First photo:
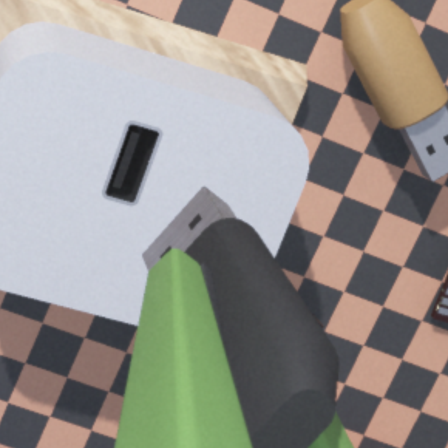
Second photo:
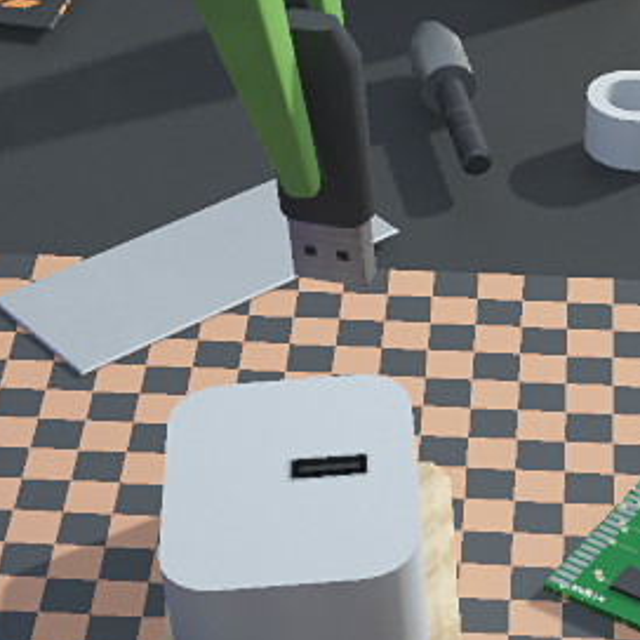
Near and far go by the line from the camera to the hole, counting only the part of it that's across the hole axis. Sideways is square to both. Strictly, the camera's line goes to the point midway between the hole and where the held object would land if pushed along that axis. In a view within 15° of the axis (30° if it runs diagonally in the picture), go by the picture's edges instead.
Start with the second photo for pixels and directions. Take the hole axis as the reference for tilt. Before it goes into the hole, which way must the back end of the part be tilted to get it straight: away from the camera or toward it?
The back end must be tilted 2° away from the camera.
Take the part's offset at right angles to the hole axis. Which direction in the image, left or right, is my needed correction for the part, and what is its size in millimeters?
Left, 5 mm
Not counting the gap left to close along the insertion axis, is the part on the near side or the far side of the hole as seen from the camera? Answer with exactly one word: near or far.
near
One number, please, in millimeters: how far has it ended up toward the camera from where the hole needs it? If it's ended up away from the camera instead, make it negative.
+1 mm
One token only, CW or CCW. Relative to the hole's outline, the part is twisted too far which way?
CW
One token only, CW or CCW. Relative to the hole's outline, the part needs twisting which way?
CCW
